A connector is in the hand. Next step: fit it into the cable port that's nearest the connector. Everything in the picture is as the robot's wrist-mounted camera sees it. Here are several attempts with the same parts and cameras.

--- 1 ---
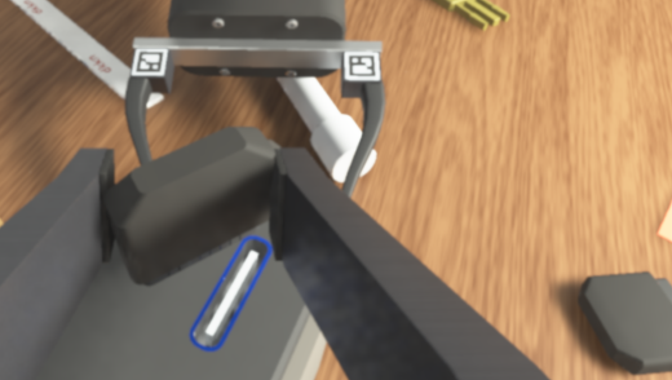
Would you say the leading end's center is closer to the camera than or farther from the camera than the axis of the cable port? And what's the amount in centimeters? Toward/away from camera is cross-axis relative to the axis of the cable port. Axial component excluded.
0.44 cm farther
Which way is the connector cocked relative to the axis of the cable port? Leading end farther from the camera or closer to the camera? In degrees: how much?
6.7° farther
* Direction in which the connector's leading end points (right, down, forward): [0.02, 0.67, 0.74]

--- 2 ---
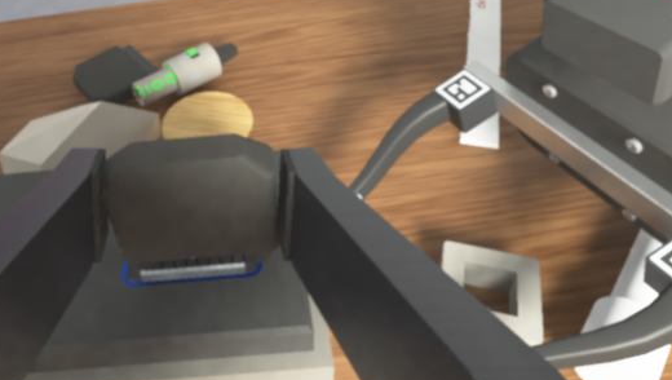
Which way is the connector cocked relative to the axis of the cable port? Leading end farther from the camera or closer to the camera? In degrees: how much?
0.0°
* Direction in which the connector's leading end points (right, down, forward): [0.09, 0.75, 0.65]

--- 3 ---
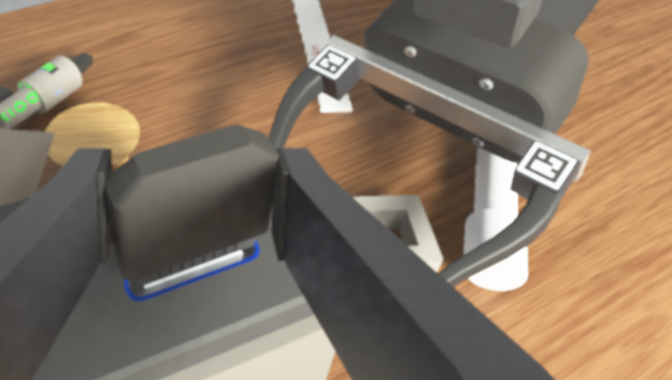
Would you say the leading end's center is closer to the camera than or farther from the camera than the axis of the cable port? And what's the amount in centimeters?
0.00 cm
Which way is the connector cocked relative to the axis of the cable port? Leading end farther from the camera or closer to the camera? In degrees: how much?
0.4° closer
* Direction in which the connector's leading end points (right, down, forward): [-0.04, 0.76, 0.65]

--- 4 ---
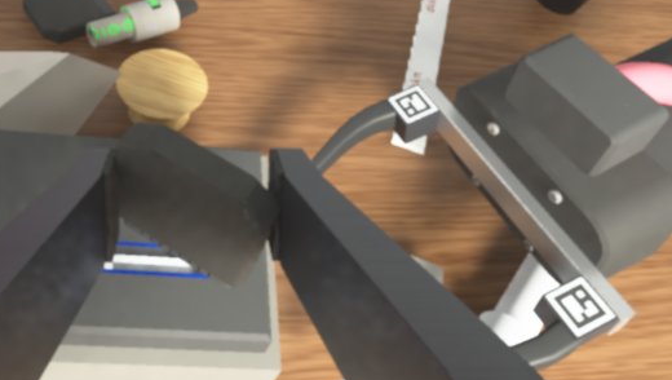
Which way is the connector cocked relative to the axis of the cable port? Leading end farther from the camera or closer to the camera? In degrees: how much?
0.0°
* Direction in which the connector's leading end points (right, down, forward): [-0.16, 0.65, 0.74]

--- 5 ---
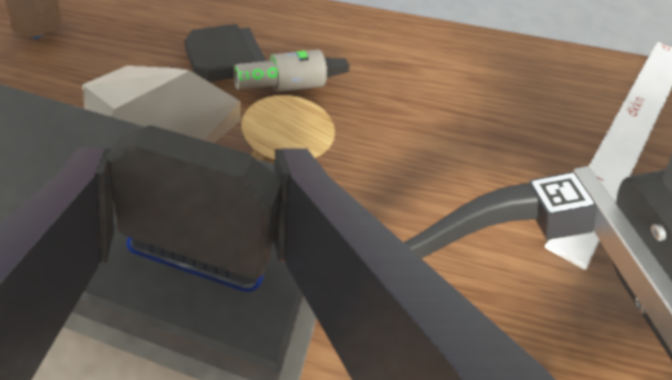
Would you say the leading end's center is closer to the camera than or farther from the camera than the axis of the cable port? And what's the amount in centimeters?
0.00 cm
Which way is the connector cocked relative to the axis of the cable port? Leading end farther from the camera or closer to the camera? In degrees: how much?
0.3° farther
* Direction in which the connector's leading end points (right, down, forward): [-0.03, 0.75, 0.66]

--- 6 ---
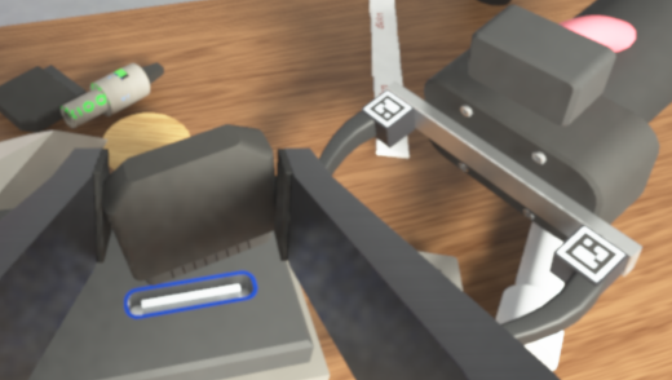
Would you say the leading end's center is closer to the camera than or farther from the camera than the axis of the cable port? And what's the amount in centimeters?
0.09 cm farther
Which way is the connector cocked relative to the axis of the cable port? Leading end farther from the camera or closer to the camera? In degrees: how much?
1.5° farther
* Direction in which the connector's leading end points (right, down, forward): [0.12, 0.73, 0.67]

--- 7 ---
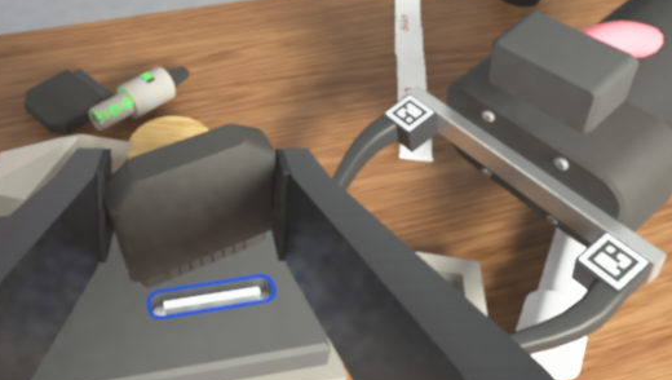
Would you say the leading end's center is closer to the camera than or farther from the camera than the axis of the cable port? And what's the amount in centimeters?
0.17 cm closer
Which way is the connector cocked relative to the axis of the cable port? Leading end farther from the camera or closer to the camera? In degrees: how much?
0.5° farther
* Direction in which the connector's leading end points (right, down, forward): [0.06, 0.74, 0.67]

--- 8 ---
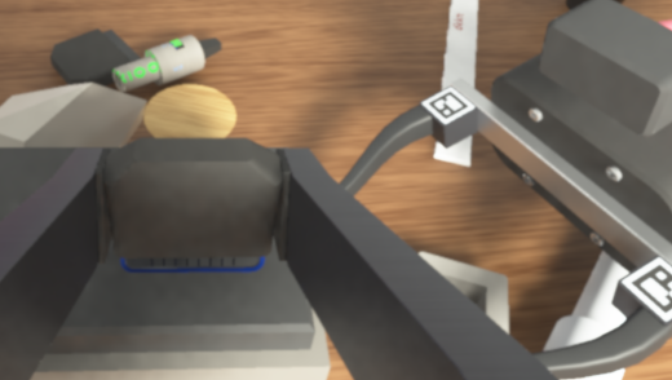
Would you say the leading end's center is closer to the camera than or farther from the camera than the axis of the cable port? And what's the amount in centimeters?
0.00 cm
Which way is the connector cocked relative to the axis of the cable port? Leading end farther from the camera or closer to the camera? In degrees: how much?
0.0°
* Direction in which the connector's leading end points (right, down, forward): [-0.04, 0.75, 0.66]
